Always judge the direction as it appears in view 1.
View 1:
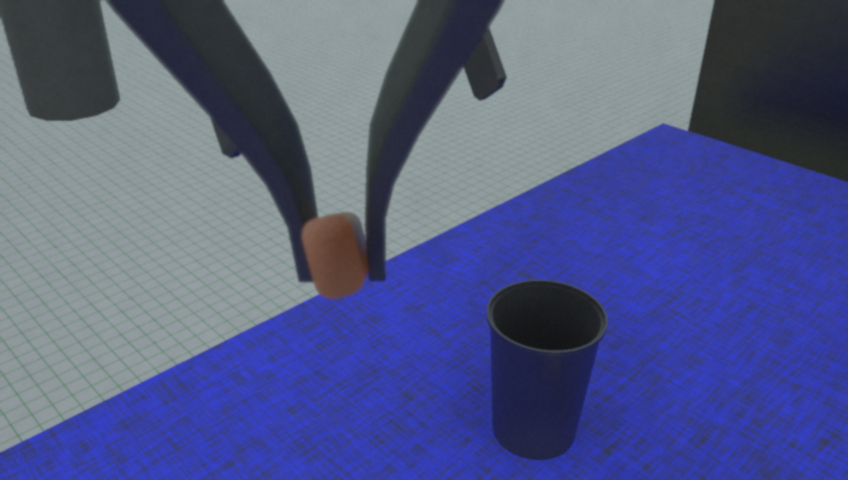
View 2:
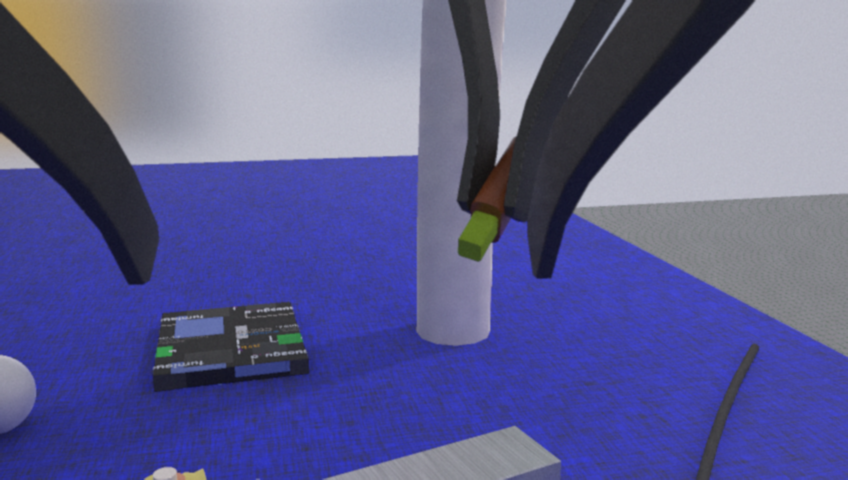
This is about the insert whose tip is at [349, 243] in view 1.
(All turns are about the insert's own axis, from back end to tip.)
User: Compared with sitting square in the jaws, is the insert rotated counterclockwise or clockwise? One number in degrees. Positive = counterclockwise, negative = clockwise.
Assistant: 14
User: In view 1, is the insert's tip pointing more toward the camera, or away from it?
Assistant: Away
